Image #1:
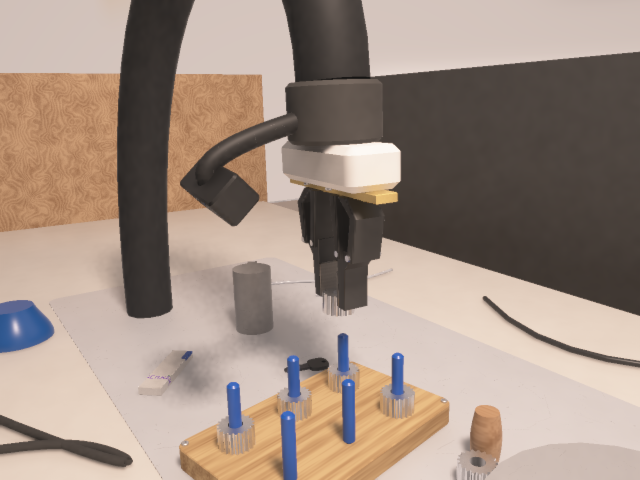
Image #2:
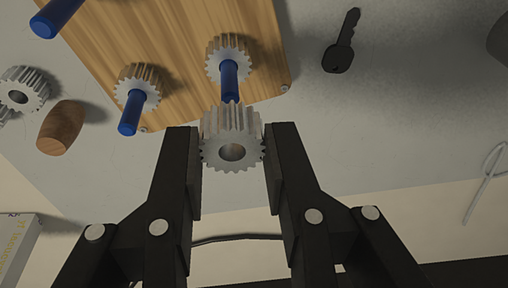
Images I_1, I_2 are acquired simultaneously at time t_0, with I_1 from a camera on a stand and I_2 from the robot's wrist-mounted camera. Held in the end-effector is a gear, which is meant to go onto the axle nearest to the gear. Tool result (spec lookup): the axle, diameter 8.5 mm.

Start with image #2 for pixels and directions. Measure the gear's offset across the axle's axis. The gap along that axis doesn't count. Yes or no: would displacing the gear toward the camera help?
No
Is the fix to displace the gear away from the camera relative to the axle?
Yes
